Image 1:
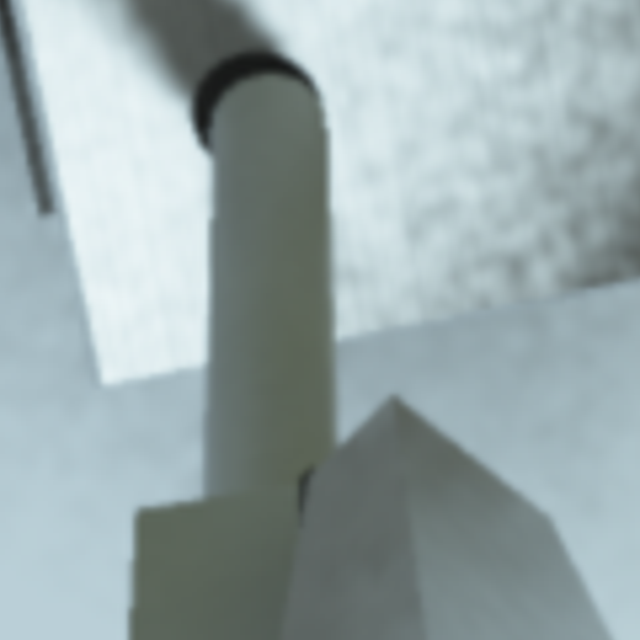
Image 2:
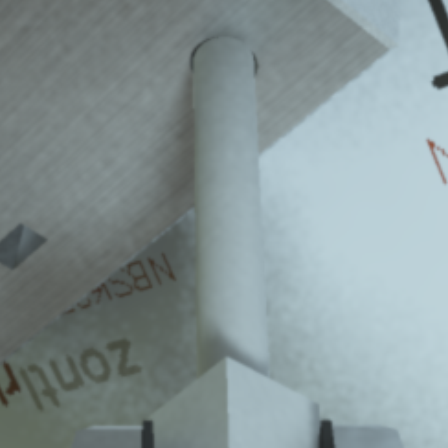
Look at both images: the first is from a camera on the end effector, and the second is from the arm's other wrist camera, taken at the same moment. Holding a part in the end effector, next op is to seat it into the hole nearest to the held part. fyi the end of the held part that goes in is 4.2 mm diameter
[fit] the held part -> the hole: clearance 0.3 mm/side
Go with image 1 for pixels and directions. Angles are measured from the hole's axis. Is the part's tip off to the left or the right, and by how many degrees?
The right, 4.9°
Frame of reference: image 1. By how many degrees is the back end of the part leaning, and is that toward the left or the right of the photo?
4.9°, toward the left.
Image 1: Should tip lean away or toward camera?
away
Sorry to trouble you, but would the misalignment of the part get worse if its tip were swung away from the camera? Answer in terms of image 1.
No
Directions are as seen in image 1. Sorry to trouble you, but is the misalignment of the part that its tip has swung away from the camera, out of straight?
No
